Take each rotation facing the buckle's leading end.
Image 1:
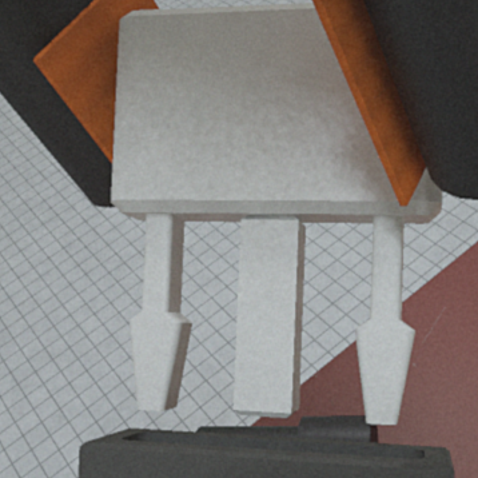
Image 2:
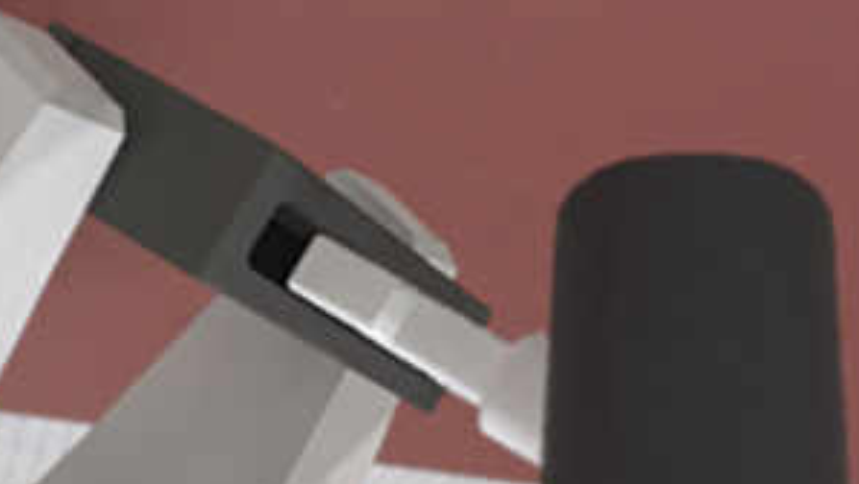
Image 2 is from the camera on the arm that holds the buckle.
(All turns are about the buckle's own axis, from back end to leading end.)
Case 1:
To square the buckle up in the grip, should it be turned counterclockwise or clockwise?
counterclockwise

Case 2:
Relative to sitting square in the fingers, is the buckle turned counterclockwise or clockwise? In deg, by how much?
clockwise, 25°
